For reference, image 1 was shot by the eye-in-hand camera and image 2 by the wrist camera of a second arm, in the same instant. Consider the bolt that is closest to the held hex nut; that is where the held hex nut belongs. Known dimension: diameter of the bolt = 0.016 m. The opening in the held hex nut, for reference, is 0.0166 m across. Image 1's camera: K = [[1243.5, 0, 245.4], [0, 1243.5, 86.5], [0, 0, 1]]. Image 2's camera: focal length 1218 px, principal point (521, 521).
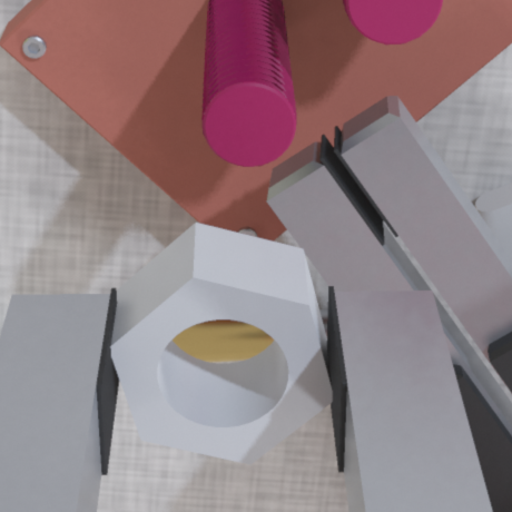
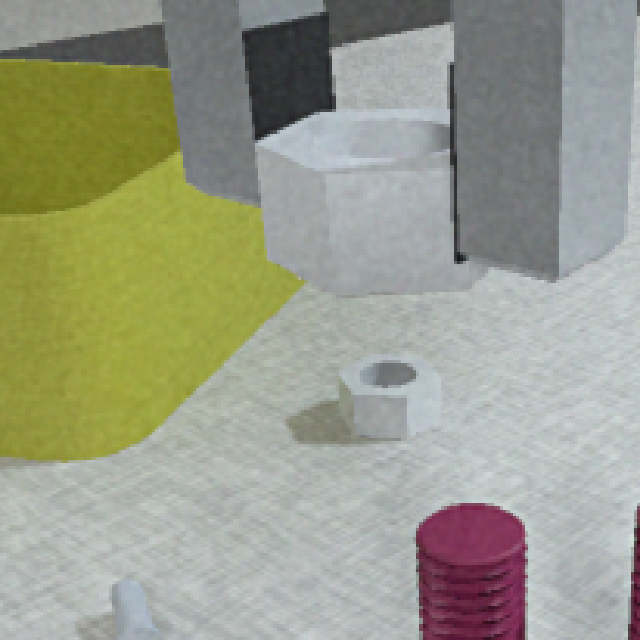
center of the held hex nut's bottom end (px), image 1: (223, 313)
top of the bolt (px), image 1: (249, 126)
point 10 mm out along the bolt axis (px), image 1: (250, 154)
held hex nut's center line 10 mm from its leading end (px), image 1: (223, 357)
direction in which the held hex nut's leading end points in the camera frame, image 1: [-0.01, -0.40, 0.92]
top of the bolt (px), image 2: (471, 530)
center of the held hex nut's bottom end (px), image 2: (394, 254)
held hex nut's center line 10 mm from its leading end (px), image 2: (390, 169)
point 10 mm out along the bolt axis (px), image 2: (469, 468)
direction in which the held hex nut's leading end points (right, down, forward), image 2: [0.00, 0.84, 0.54]
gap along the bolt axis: 41.7 mm
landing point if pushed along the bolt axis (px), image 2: (410, 547)
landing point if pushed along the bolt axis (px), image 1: (224, 170)
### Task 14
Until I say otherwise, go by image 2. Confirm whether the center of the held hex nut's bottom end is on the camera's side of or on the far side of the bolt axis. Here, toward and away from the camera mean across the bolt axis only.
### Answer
camera's side
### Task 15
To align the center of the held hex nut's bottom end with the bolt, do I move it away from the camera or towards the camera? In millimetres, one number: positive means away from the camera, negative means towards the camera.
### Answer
3.7
